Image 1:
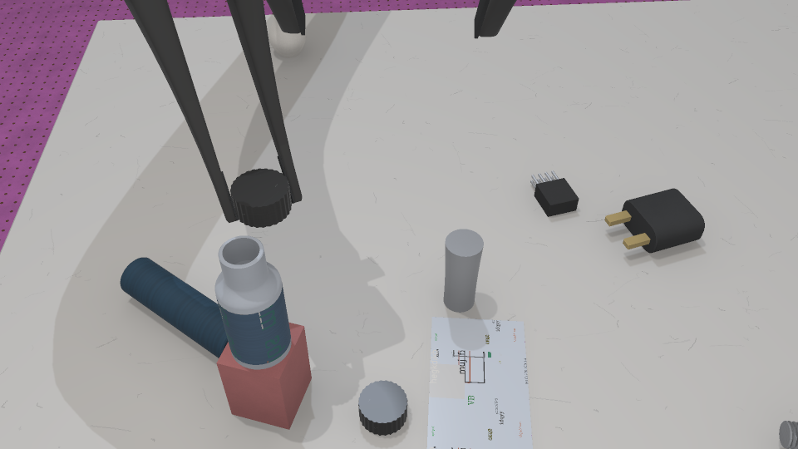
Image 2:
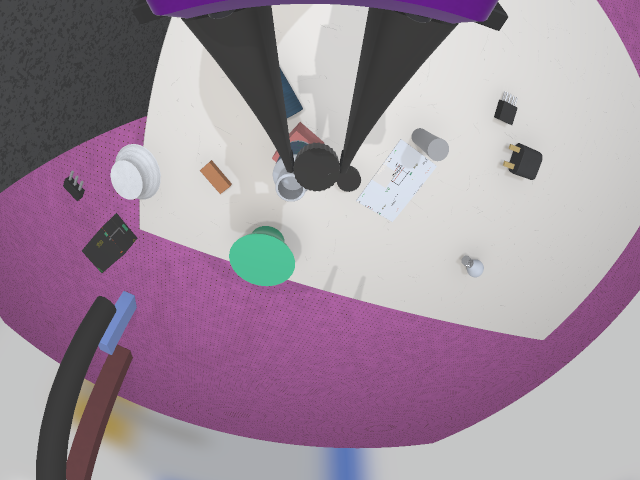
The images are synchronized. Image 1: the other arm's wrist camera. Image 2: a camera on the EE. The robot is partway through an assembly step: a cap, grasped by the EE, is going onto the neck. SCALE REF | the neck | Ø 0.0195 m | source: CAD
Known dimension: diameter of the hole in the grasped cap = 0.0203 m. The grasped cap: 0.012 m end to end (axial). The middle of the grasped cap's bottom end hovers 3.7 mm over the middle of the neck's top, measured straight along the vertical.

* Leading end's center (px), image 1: (263, 207)
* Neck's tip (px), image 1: (241, 251)
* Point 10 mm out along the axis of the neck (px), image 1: (237, 234)
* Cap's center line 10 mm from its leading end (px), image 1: (260, 191)
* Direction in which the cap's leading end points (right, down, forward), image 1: [-0.01, 0.71, 0.70]
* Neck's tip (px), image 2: (290, 188)
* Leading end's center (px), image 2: (316, 163)
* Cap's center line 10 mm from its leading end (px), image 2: (316, 168)
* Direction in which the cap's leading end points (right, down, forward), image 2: [-0.01, -0.57, 0.82]
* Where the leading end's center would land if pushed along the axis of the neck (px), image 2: (316, 161)
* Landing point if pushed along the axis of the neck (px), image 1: (264, 213)
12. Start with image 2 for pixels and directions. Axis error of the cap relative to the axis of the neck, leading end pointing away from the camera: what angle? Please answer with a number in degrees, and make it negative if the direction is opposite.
0
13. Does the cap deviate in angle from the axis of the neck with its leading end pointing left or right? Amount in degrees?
0 degrees
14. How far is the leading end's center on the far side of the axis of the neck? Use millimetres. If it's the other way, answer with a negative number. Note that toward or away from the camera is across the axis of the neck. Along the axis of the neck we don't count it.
-20.1
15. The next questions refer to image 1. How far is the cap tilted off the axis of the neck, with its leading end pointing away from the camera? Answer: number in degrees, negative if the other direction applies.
0
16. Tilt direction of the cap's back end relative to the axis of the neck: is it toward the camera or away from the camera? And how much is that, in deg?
0 degrees
